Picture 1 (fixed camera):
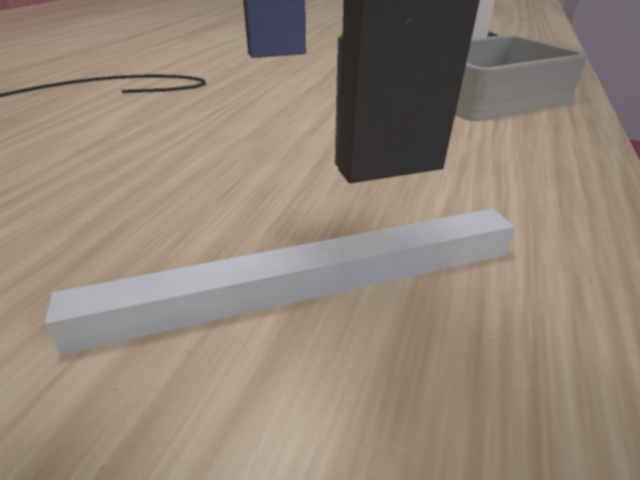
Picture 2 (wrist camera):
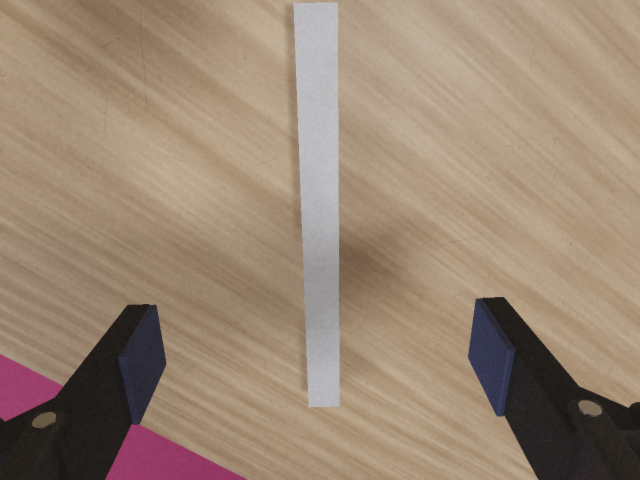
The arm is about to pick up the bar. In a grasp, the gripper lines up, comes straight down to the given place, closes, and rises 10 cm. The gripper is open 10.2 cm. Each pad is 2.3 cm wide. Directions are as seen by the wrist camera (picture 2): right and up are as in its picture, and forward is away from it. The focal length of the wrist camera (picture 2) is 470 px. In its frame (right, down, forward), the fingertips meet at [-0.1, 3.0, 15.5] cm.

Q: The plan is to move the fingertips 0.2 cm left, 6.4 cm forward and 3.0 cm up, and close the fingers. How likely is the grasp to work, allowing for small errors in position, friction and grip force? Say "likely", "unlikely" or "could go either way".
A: could go either way
